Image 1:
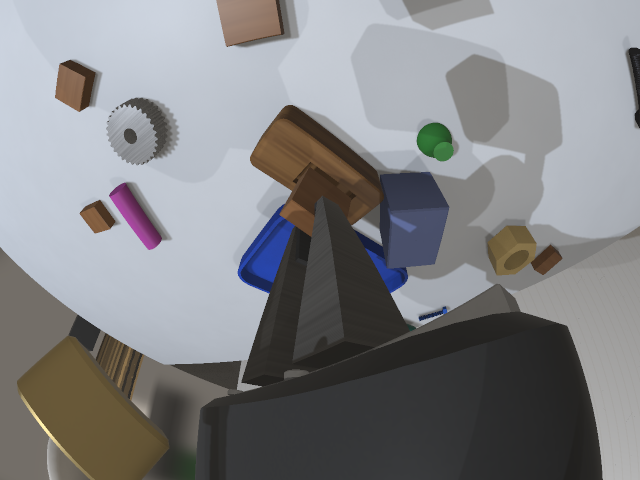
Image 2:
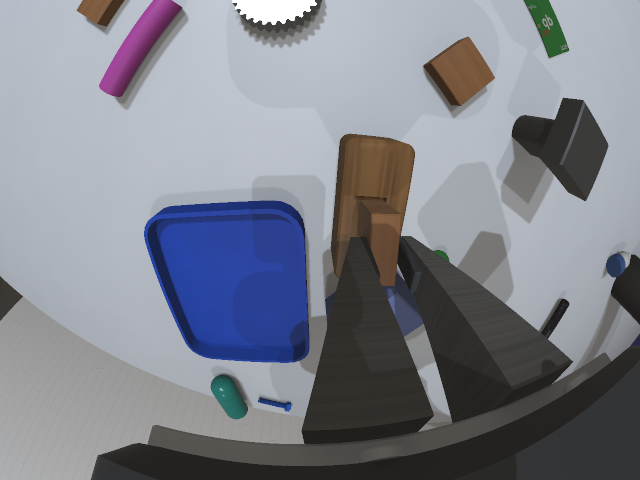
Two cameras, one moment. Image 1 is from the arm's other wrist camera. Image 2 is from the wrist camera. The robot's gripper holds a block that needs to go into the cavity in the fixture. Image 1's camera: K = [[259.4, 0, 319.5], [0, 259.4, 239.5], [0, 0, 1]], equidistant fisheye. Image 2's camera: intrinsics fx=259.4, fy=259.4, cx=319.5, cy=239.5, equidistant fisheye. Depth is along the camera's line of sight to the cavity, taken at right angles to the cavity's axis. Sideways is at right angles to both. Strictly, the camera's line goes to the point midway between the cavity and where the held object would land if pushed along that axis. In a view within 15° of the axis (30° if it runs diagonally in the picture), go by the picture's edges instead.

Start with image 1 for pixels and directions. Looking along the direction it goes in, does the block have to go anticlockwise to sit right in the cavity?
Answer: No
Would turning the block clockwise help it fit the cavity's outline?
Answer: Yes.
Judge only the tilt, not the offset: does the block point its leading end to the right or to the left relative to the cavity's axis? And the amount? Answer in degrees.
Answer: Right, 10°
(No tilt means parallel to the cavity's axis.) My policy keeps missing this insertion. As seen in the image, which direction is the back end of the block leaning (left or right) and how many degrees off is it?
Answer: Left, 10 degrees
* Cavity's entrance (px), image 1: [325, 188]
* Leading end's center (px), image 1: [325, 188]
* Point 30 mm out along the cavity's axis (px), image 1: [323, 229]
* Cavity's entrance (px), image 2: [366, 228]
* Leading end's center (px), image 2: [370, 229]
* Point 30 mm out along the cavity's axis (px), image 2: [382, 265]
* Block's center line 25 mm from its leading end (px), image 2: [381, 248]
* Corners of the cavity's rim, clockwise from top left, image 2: [354, 195], [386, 197], [376, 257], [347, 256]
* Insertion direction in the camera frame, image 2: [-0.03, -0.46, 0.89]
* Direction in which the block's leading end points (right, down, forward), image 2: [0.03, -0.30, 0.95]
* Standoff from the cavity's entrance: 2.6 mm
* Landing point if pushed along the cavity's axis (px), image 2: [369, 226]
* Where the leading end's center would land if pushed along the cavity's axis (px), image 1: [325, 185]
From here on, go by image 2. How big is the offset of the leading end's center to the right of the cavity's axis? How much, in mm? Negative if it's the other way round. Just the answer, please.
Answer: +1.5
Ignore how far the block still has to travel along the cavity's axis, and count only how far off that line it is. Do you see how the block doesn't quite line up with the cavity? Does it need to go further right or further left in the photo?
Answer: It needs to go further left.
